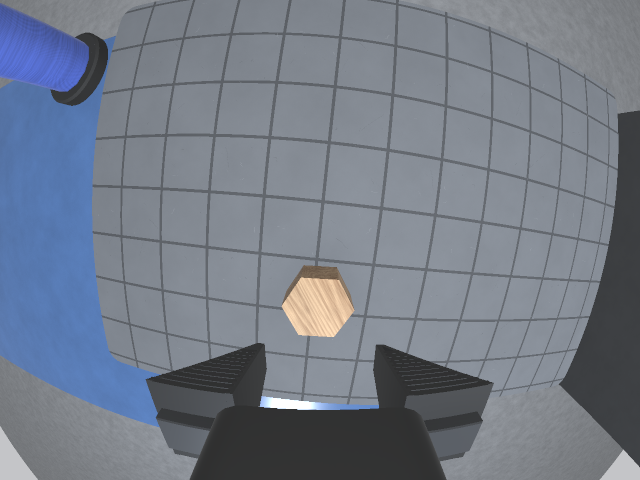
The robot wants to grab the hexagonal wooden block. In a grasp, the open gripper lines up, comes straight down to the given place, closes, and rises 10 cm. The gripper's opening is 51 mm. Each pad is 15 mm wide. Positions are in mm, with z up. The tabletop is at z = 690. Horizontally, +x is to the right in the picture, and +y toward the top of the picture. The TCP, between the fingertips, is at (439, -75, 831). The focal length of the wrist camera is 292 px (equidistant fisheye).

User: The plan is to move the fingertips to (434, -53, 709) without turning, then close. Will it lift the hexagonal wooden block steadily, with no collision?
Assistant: No.
